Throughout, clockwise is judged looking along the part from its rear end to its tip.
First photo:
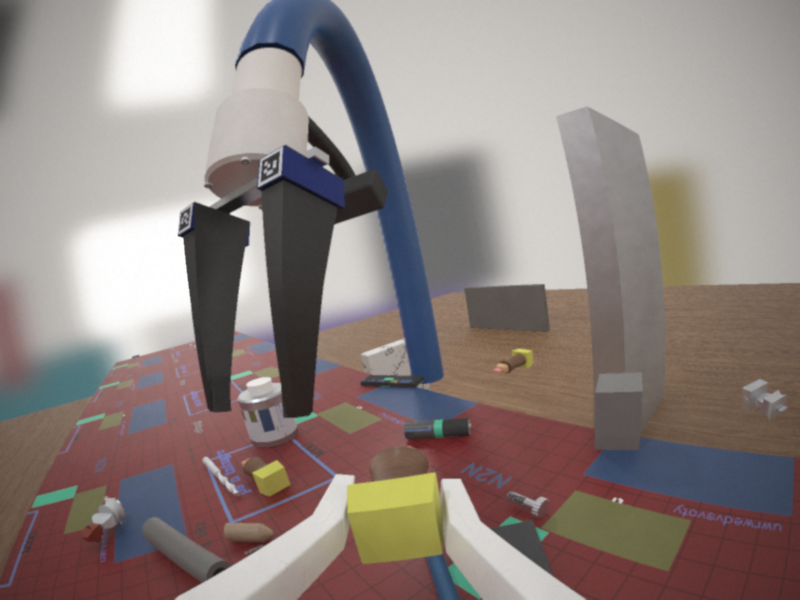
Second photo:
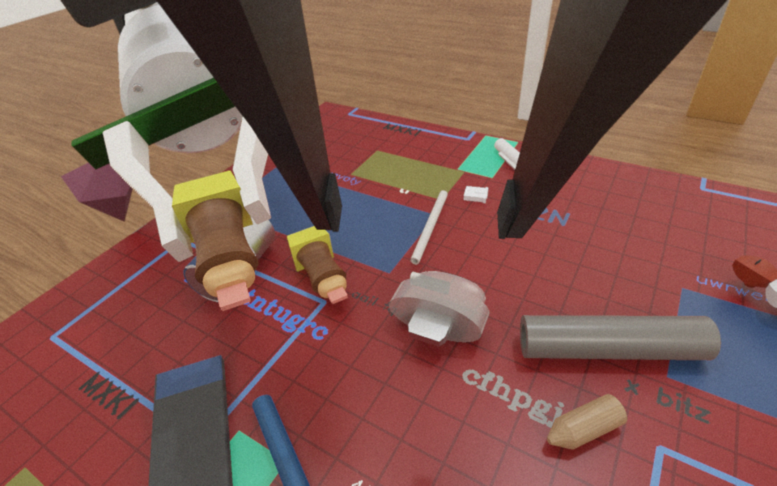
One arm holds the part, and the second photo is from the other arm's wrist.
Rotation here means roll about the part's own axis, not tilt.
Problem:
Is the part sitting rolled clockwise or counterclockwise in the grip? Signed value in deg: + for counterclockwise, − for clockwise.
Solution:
+12
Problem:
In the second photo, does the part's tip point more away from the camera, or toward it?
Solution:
toward
